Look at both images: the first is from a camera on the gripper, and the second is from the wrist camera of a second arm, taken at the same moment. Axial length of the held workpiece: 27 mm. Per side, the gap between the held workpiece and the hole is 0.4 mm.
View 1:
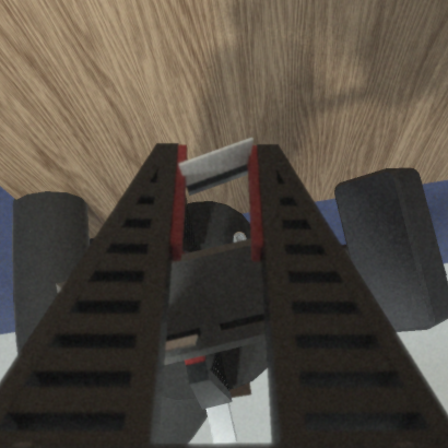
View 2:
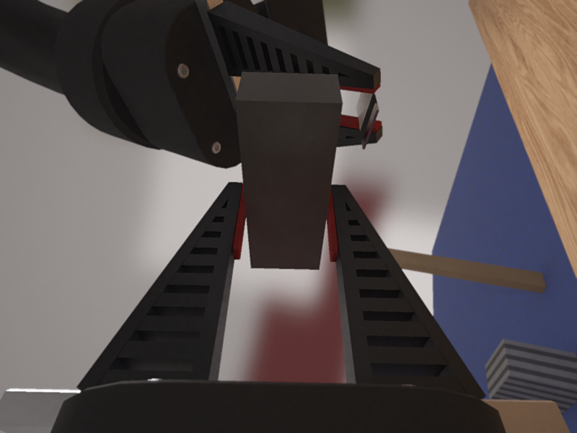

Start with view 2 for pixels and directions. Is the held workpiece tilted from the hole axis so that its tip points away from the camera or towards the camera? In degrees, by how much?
1 deg towards

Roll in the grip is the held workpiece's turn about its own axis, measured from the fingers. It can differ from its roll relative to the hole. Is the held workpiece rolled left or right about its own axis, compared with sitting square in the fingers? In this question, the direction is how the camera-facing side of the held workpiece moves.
right

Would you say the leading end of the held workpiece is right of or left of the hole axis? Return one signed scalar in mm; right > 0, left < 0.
31.0

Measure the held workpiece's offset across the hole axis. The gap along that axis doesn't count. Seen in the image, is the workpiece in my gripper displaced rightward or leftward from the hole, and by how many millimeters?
Rightward, 31.0 mm

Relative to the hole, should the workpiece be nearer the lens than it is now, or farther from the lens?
Nearer

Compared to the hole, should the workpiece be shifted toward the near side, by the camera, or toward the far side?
Toward the near side, 5.6 mm.

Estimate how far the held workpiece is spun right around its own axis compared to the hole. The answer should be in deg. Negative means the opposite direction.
7

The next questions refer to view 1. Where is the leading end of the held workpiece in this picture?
[217, 183]

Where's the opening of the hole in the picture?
[251, 320]

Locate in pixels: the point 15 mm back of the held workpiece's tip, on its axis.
[217, 167]

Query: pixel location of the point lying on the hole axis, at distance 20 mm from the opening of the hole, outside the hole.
[258, 327]

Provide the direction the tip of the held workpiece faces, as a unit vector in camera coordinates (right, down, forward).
[-0.01, 0.19, 0.98]

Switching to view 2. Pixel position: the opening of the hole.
[266, 137]

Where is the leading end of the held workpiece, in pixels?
[370, 130]

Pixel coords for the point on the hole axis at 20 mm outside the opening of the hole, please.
[269, 103]

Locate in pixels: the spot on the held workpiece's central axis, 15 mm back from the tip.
[365, 106]

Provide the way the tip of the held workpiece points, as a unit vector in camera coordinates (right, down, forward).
[-0.05, 0.71, -0.70]

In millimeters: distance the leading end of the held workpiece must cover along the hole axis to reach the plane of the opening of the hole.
6.3 mm

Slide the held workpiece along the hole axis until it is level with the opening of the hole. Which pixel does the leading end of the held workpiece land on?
[373, 142]

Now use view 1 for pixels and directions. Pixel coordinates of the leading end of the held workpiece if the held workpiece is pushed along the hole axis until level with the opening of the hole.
[217, 188]

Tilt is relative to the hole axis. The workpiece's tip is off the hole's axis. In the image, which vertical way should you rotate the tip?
Up

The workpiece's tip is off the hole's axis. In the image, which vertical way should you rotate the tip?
Up
